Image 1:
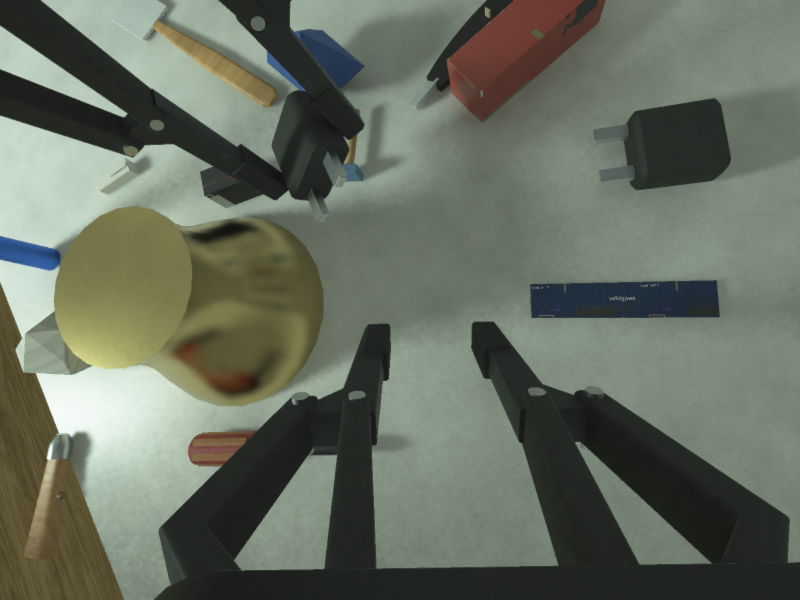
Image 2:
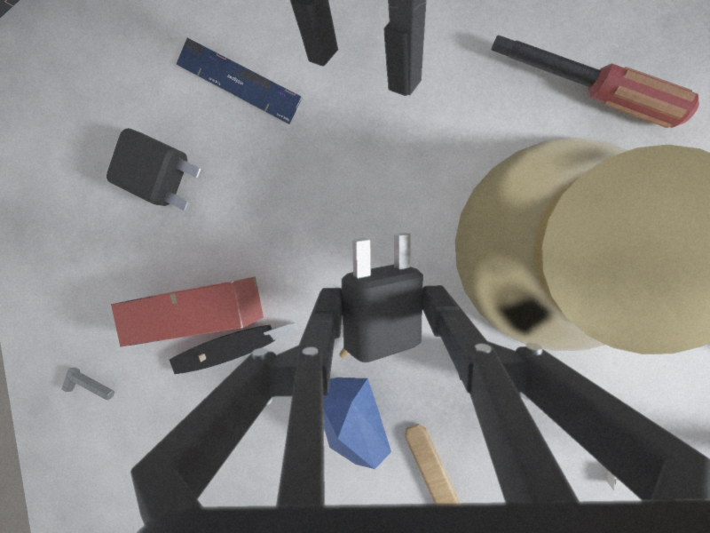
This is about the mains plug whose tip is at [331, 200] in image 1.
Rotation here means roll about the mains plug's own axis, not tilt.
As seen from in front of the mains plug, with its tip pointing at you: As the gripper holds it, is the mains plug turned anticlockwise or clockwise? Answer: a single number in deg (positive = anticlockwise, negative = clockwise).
30
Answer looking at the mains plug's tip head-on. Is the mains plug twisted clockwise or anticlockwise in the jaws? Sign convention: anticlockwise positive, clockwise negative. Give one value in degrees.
30
